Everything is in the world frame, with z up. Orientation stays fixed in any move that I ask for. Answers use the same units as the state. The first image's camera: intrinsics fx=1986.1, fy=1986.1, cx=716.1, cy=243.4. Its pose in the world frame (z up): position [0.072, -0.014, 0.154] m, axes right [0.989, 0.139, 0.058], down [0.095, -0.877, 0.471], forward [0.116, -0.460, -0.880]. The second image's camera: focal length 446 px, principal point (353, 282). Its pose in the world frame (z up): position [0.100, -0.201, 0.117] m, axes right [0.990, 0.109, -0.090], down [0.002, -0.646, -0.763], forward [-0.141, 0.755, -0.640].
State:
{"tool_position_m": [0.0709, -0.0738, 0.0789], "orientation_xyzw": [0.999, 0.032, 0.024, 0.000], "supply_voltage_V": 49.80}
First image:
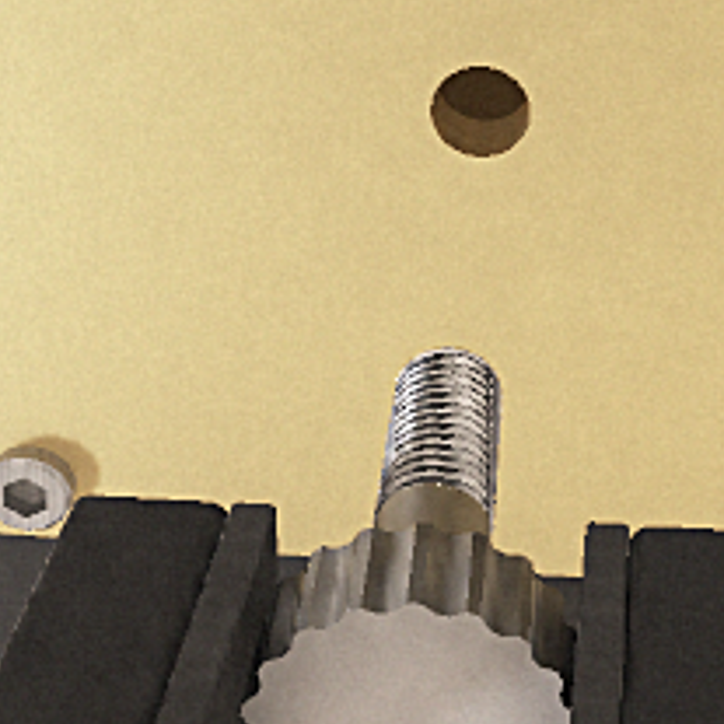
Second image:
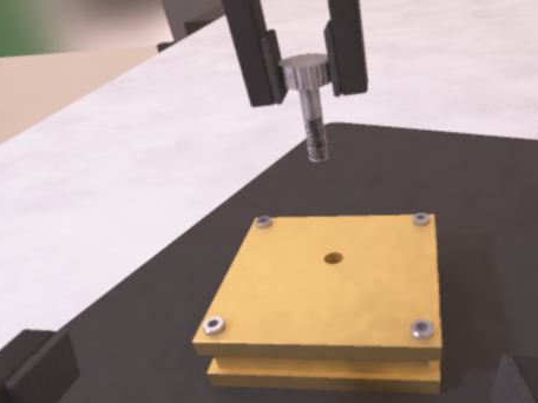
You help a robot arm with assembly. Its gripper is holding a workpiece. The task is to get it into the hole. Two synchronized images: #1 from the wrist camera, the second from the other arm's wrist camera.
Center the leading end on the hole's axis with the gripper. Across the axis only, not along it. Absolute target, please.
[0.0709, -0.0743, 0.0789]
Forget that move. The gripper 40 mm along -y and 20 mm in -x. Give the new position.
[0.0509, -0.1138, 0.0789]
